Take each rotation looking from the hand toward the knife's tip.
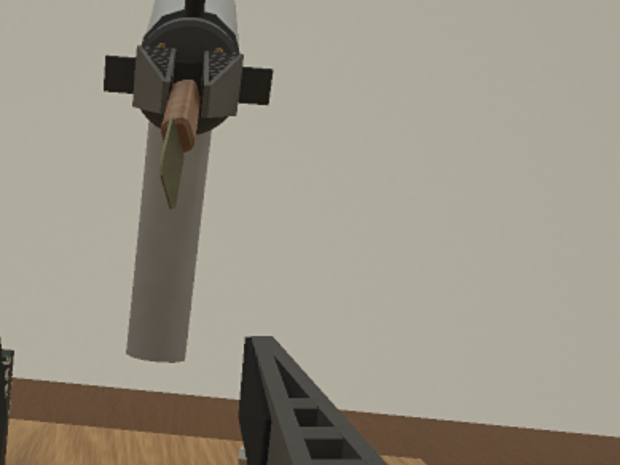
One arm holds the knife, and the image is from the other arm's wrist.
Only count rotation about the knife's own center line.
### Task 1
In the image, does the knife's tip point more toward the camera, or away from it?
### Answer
Toward
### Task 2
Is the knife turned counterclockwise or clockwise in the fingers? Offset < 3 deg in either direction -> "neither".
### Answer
Clockwise
